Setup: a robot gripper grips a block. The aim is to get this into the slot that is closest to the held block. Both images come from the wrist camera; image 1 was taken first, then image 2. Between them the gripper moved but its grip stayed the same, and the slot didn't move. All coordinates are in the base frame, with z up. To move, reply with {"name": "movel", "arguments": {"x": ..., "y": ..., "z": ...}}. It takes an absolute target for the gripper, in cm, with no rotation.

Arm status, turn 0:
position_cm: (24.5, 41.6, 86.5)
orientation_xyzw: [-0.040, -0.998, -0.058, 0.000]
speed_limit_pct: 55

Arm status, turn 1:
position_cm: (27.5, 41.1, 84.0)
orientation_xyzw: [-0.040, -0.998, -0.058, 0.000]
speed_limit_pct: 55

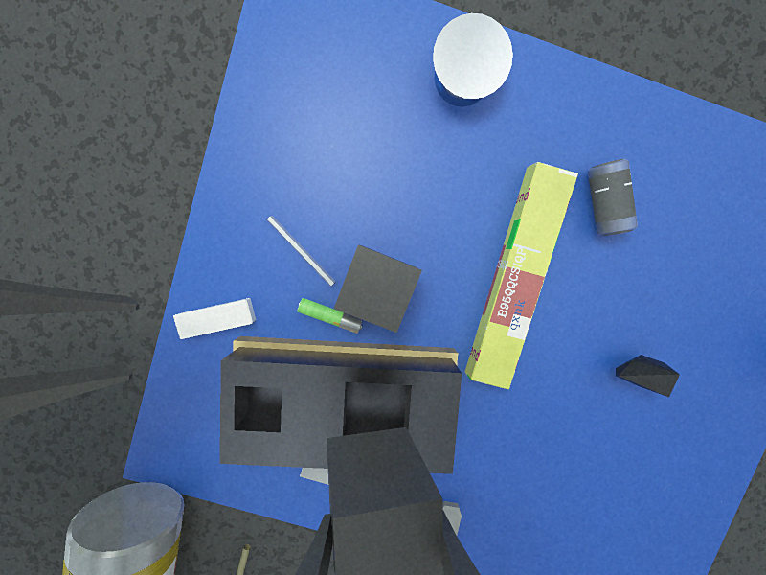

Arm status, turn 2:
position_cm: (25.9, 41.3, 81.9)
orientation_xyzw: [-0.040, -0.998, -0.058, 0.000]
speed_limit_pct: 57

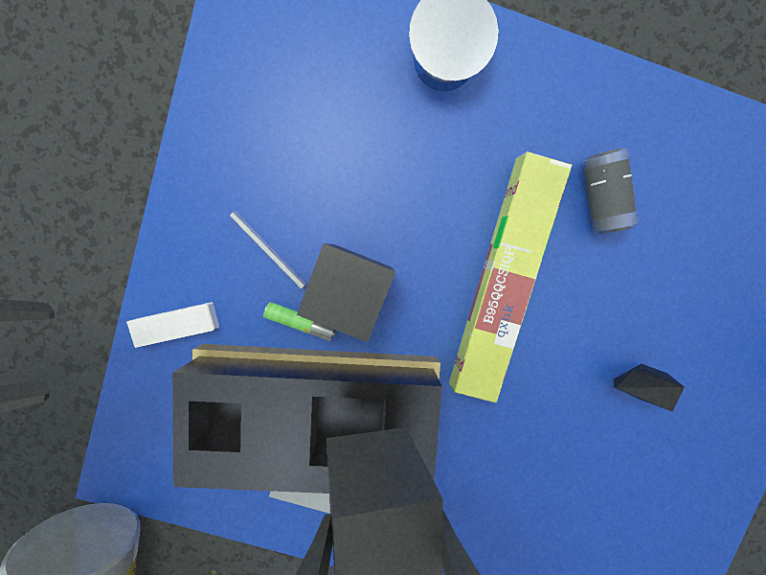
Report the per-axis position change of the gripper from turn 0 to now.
(1.4, -0.3, -4.6)
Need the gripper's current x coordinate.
25.9
